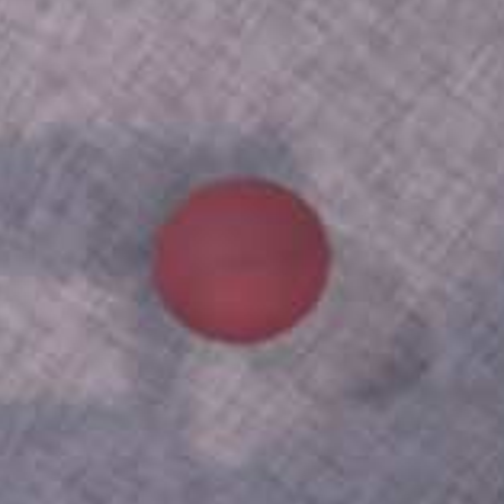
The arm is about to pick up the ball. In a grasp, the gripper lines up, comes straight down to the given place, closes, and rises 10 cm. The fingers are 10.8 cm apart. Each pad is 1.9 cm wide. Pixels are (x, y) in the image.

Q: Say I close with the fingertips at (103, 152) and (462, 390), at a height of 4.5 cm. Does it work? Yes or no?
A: No
